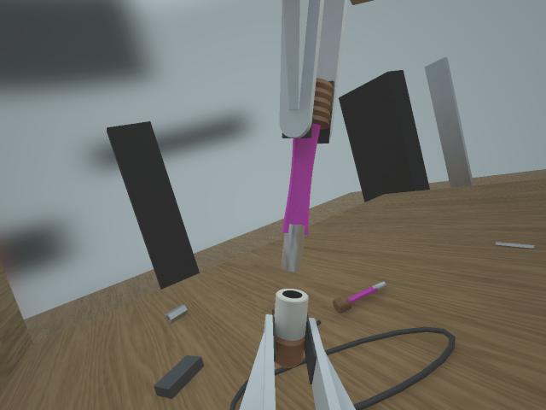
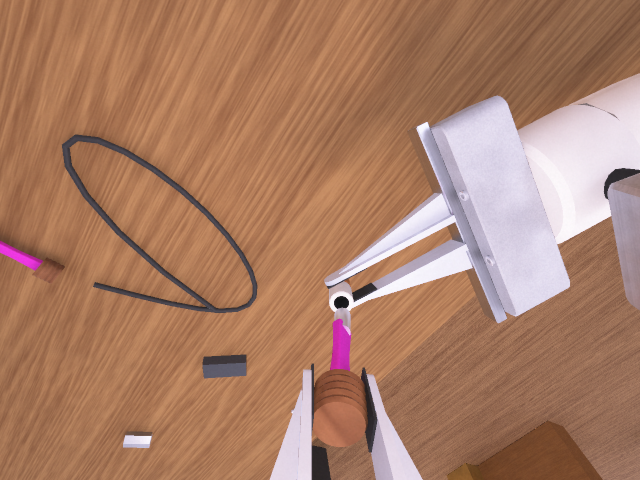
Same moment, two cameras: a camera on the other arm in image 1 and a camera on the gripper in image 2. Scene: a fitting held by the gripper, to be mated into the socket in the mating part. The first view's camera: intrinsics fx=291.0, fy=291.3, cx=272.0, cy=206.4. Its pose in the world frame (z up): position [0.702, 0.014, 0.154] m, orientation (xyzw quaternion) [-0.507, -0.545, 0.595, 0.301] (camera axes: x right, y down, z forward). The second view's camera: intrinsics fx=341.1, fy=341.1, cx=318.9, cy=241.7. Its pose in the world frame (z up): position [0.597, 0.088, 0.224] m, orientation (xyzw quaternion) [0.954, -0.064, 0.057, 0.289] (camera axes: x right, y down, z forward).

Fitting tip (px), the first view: [290, 269]
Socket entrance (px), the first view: [292, 294]
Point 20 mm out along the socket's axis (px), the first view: [297, 236]
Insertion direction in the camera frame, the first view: [-0.07, 0.99, 0.10]
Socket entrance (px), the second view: [341, 303]
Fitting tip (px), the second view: [342, 314]
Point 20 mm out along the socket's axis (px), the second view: [343, 325]
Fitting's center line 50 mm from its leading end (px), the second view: [339, 395]
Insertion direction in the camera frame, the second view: [0.02, -0.26, 0.96]
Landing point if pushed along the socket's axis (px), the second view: [341, 305]
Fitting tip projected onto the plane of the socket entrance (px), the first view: [288, 293]
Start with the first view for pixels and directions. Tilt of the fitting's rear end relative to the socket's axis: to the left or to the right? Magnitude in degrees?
Right, 1.6°
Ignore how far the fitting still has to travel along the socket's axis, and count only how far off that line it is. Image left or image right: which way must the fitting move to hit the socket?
Image right
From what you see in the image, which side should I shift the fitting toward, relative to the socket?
The right
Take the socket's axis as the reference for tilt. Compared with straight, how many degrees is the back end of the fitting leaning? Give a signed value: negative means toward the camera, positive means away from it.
+3.4°
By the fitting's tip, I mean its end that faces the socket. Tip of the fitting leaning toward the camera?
Yes
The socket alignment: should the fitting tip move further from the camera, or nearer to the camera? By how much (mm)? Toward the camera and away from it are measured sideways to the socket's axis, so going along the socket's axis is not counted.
Nearer, 0.4 mm
